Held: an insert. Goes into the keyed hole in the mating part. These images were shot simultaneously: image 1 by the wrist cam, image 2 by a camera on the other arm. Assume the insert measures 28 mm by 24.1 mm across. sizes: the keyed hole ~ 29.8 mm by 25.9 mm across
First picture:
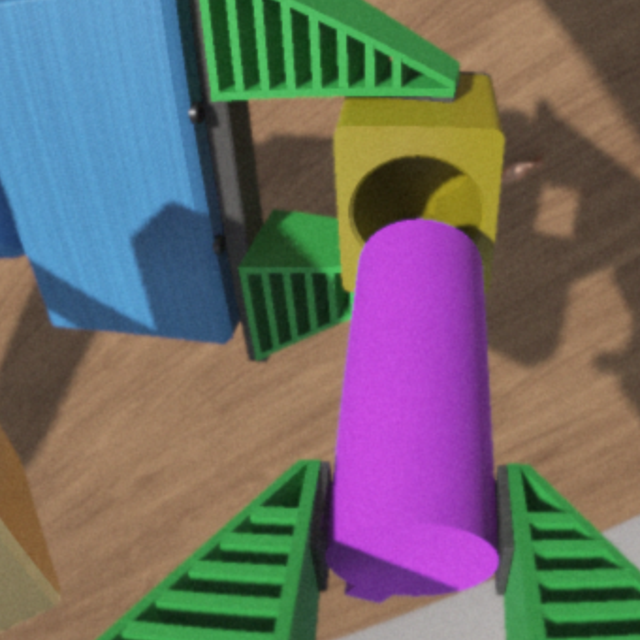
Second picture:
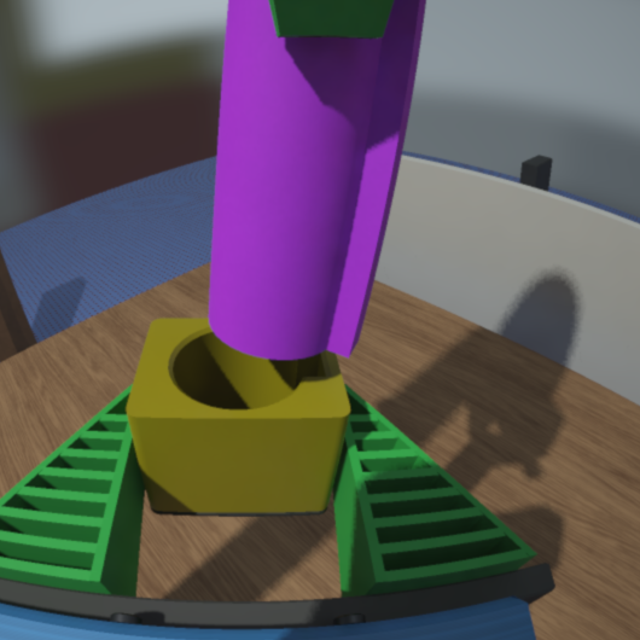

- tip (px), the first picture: x=420, y=269
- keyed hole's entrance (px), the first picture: x=417, y=216
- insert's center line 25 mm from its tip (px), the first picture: x=417, y=365
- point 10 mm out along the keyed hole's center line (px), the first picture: x=416, y=244
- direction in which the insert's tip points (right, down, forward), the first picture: [0.01, -0.76, 0.65]
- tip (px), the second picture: x=273, y=319
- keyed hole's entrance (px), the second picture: x=238, y=361
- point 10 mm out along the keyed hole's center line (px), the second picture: x=238, y=317
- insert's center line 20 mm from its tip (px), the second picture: x=286, y=218
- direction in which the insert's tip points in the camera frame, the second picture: [-0.08, 0.82, 0.57]
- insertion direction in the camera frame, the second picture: [0.00, 0.82, 0.57]
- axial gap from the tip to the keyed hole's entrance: 9.0 mm
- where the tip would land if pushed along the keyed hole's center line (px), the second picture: x=271, y=358
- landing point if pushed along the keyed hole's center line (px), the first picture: x=421, y=243

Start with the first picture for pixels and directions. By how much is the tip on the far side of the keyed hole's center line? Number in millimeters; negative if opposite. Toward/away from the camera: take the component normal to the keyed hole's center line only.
+6.5

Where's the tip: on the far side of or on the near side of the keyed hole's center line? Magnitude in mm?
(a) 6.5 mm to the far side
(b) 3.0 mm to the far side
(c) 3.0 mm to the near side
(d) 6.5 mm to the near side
a

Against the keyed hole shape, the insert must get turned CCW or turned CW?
CCW

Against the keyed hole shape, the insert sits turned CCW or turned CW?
CW

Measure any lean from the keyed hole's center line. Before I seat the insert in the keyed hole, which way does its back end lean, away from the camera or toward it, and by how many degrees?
Away from the camera, by 4.4 degrees.

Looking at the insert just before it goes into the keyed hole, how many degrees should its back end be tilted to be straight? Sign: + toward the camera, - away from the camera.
+4.4°

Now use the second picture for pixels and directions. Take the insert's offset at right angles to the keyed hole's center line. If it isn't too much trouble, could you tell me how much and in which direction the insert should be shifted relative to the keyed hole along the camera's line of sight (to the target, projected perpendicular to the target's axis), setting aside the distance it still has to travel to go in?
1.1 mm toward the camera

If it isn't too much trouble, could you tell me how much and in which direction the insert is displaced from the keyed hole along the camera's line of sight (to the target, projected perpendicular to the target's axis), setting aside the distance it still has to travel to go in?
1.1 mm away from the camera
